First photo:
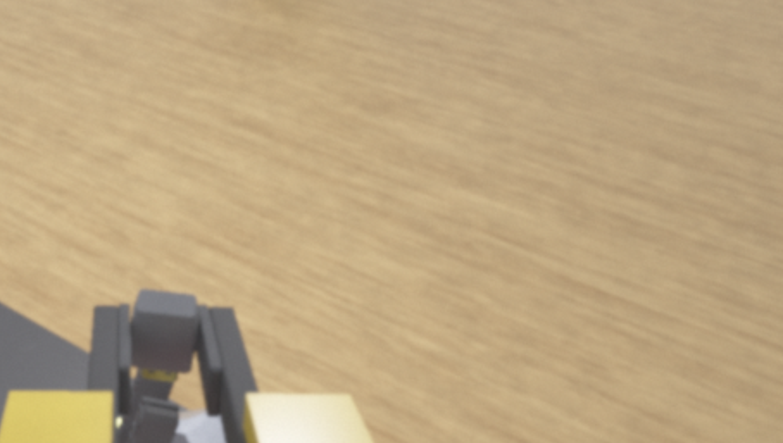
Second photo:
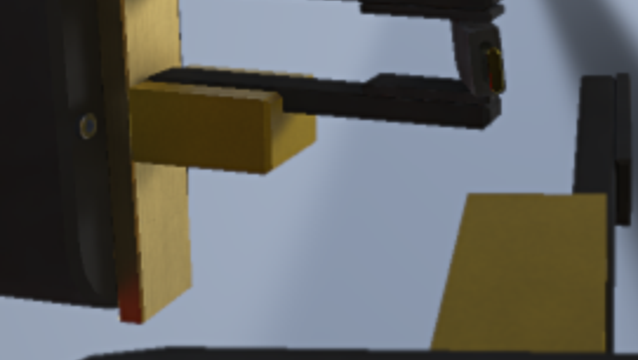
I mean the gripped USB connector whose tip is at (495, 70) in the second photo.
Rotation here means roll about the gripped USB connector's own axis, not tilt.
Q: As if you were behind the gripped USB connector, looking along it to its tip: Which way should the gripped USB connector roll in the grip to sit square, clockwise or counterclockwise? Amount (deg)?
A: 7 degrees counterclockwise
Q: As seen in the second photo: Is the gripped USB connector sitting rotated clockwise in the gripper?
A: No
